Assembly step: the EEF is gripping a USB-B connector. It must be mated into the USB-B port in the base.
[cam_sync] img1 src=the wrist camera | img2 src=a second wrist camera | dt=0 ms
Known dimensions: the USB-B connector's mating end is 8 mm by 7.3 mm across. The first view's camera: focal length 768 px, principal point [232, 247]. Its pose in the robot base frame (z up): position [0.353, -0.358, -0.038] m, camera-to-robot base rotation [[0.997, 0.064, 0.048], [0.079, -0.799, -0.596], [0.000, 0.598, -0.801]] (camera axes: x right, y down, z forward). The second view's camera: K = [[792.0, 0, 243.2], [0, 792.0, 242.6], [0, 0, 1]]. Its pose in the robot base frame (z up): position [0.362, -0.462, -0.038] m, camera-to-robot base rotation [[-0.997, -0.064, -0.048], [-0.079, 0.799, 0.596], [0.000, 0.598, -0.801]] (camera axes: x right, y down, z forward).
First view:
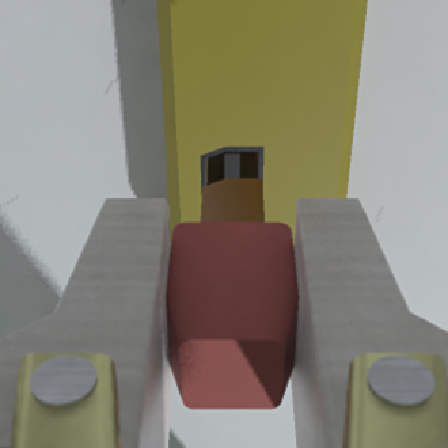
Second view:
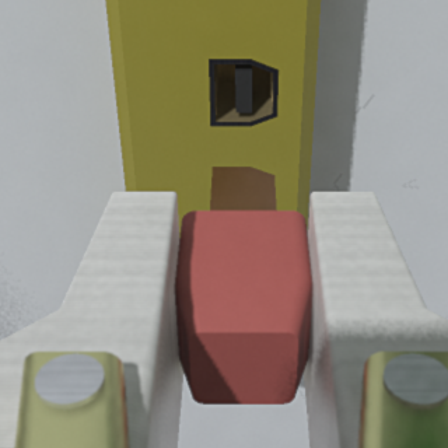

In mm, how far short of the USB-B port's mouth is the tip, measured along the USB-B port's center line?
15.8 mm
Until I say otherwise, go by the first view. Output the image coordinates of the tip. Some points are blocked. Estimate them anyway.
[232, 205]
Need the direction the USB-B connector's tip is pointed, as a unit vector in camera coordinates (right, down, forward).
[0.00, -0.60, 0.80]
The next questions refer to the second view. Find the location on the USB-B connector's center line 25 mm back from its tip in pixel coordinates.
[243, 338]
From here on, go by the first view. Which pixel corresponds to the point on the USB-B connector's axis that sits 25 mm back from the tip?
[232, 346]
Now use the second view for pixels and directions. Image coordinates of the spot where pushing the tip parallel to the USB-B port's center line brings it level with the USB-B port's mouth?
[243, 130]
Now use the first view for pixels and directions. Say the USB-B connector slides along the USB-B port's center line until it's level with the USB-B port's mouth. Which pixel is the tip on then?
[232, 143]
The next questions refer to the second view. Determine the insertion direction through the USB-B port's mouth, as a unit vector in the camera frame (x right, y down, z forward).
[0.00, -0.60, 0.80]
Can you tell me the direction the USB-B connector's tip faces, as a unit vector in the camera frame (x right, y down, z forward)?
[0.00, -0.60, 0.80]
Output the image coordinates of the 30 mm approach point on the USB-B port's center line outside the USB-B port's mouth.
[243, 226]
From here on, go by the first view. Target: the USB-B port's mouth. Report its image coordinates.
[232, 176]
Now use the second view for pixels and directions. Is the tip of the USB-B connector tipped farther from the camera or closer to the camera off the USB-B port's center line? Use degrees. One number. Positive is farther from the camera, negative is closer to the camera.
0
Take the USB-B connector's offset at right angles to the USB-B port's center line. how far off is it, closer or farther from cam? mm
farther, 5.4 mm
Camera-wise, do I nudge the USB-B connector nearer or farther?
nearer
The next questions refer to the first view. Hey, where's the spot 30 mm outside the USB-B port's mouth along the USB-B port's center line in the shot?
[232, 314]
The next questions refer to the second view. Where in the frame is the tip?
[243, 193]
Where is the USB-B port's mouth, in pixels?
[243, 93]
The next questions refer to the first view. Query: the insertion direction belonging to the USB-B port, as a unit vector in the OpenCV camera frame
[0.00, -0.60, 0.80]
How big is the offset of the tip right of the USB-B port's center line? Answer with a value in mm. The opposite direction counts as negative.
0.0
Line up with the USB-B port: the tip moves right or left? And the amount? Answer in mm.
0.0 mm
